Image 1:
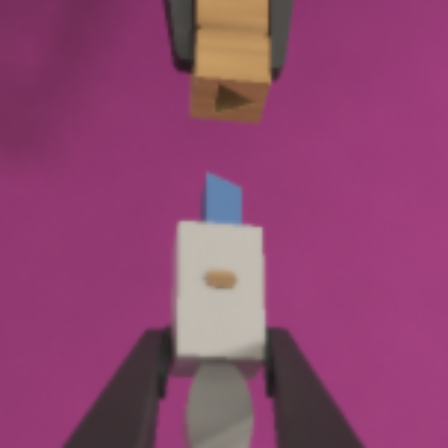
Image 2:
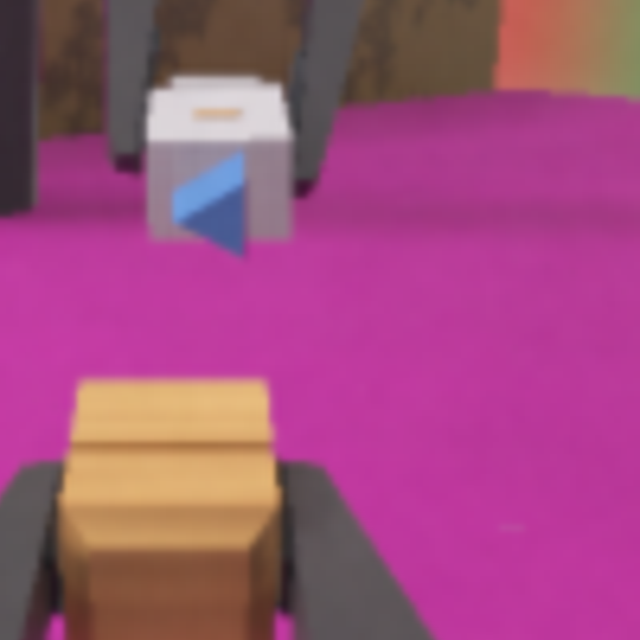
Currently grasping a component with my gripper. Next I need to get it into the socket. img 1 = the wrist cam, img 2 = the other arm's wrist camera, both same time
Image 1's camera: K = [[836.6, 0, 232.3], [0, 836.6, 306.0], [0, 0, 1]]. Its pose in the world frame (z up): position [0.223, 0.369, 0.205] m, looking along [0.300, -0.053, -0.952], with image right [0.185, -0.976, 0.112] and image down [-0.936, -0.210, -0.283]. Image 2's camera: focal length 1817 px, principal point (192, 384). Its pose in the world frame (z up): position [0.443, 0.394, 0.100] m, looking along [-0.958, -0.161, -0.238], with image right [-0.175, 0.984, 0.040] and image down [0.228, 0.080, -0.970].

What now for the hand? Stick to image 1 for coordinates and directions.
Shift the component 2.4 mm to the right and 11.5 mm away from the viewer. Then push it straight in.
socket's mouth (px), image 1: (229, 101)
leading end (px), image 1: (216, 184)
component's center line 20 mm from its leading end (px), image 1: (216, 290)
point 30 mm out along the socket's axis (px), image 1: (230, 235)
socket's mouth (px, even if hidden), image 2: (173, 457)
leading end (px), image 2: (220, 222)
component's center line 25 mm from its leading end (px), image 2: (217, 152)
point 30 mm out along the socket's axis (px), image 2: (176, 326)
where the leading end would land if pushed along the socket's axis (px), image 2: (226, 322)
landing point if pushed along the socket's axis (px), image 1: (216, 61)
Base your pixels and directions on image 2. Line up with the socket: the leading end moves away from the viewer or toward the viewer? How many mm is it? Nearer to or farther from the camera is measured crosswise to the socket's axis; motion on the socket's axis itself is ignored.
11.0 mm away
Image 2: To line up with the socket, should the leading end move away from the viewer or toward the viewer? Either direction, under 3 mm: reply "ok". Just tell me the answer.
away
